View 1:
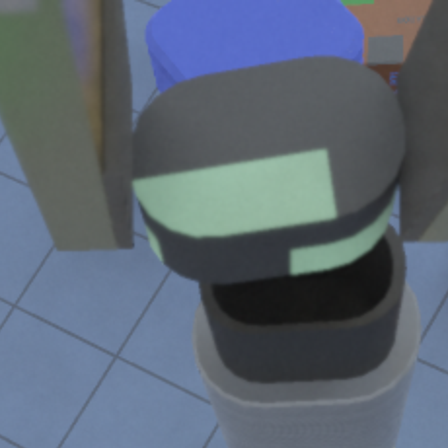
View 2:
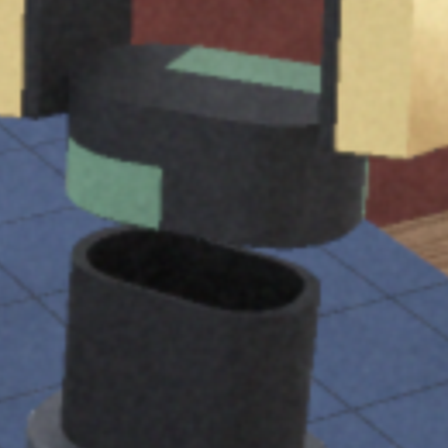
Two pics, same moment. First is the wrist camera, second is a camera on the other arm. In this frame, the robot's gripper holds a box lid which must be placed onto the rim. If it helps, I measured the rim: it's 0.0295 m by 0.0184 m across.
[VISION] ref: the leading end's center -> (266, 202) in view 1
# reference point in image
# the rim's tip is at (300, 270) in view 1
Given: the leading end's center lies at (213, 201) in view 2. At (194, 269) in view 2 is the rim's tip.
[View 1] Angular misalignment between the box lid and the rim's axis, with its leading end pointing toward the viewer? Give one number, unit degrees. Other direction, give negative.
-0.2
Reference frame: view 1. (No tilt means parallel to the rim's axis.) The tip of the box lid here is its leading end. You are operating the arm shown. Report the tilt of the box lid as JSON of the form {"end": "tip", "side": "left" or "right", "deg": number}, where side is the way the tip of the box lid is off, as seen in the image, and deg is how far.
{"end": "tip", "side": "left", "deg": 2.4}
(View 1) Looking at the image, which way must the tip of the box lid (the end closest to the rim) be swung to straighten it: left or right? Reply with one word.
right
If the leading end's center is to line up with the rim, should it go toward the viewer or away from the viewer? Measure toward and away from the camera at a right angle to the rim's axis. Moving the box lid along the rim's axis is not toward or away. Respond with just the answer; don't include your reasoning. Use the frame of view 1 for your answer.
toward
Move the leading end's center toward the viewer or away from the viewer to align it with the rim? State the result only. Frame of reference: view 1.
toward
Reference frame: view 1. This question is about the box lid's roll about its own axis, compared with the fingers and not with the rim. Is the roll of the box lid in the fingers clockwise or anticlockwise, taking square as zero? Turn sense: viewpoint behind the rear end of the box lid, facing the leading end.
anticlockwise
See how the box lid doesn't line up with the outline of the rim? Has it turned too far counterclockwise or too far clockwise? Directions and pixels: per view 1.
counterclockwise
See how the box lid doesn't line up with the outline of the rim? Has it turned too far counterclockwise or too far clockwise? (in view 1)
counterclockwise
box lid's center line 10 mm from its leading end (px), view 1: (264, 162)
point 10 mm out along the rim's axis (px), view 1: (298, 238)
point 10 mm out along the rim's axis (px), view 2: (201, 188)
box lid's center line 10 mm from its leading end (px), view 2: (217, 116)
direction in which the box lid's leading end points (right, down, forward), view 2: [-0.02, 0.95, 0.32]
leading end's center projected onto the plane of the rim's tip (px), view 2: (205, 293)
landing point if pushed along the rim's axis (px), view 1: (271, 240)
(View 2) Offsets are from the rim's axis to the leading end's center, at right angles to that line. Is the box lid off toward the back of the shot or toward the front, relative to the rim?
Toward the front
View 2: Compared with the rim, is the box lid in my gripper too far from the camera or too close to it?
It's too close to the camera.
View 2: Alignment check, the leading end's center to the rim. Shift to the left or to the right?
left
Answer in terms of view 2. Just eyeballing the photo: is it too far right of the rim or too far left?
It's too far right.
